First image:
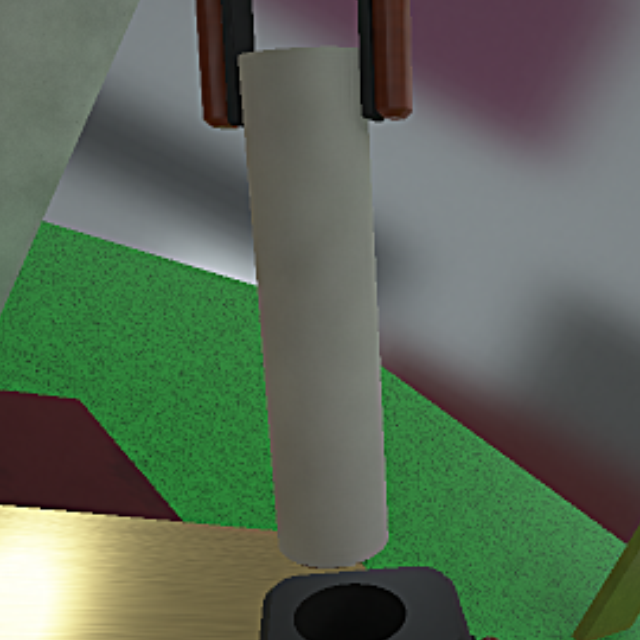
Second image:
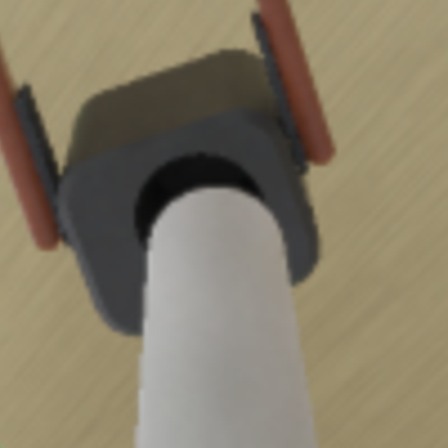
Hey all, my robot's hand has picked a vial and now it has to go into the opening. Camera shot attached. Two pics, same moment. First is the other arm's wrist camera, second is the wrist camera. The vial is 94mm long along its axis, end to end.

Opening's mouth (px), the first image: (349,614)
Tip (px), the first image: (333,542)
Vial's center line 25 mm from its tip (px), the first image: (326,426)
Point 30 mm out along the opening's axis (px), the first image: (341,479)
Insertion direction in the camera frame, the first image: [0.05, 0.97, 0.23]
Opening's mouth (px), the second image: (200,216)
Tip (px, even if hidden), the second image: (216,250)
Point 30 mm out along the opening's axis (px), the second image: (202,284)
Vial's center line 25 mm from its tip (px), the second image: (219,312)
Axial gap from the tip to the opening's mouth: 16 mm
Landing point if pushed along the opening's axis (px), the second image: (214,215)
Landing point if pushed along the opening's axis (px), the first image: (338,613)
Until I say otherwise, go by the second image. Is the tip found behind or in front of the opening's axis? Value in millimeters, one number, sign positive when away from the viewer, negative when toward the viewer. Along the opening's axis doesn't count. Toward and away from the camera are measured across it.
0
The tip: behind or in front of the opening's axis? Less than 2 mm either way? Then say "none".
none
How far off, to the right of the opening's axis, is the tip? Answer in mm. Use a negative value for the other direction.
2
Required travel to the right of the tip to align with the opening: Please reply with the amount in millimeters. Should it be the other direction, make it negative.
-2
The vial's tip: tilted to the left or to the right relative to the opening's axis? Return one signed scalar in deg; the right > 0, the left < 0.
0
